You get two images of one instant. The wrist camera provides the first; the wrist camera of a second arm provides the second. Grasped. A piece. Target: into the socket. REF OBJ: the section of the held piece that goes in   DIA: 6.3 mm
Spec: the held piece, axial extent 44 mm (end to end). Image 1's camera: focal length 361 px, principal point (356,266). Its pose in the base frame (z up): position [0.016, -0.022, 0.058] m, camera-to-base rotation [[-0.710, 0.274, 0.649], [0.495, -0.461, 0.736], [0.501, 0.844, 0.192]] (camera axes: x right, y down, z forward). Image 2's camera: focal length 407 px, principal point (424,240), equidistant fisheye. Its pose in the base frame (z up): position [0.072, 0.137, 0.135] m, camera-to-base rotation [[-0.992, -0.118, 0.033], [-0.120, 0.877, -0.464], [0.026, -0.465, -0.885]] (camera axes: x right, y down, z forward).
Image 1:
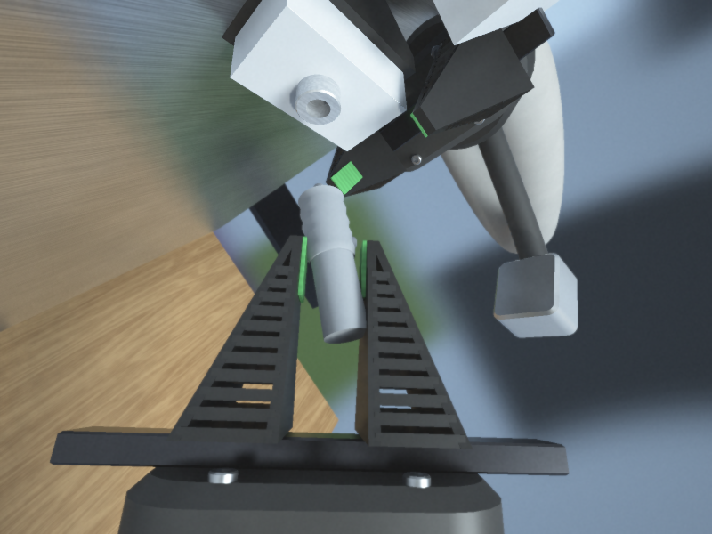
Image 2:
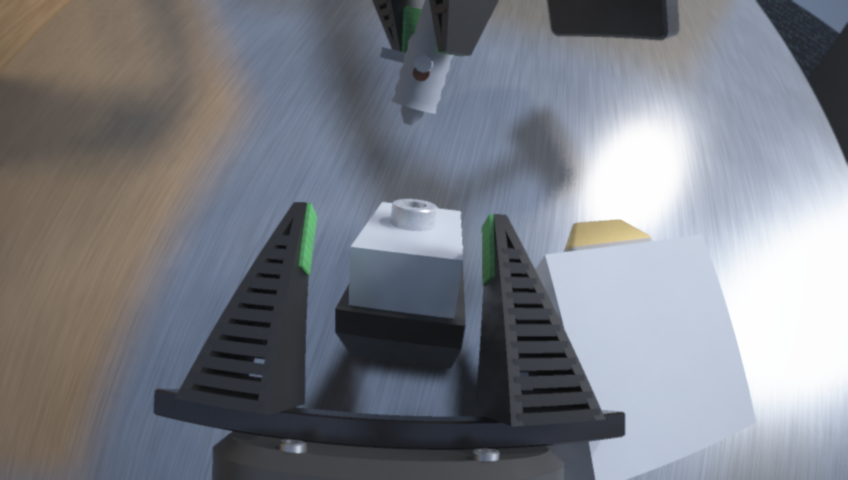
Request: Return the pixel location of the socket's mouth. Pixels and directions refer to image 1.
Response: (318,109)

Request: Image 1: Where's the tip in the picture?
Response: (318,186)

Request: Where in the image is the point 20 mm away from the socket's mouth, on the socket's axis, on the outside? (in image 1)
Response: (317,165)

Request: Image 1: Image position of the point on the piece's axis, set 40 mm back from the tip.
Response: (343,317)

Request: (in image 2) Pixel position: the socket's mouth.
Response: (414,204)

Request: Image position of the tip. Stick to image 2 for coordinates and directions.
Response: (408,124)

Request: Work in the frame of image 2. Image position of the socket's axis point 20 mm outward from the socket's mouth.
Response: (421,137)

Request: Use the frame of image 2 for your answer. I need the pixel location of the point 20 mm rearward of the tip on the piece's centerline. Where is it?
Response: (429,55)

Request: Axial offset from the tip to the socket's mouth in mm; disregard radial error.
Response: 24 mm

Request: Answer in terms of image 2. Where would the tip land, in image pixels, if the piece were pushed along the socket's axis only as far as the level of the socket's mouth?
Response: (400,205)

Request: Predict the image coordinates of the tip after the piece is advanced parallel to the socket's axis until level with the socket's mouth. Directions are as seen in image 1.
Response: (319,121)

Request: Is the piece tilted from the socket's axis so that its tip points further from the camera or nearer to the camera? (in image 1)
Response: Further

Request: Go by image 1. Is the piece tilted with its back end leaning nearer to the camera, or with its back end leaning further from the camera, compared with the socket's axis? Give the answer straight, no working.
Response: Nearer

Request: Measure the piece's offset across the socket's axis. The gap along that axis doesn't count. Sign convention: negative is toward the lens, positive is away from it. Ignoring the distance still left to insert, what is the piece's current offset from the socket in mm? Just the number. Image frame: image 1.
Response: 5

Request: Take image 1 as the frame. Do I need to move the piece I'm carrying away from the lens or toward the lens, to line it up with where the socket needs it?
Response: I need to move it toward the lens.

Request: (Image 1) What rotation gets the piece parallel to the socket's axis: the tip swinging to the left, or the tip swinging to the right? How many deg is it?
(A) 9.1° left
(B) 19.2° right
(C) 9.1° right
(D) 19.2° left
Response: C
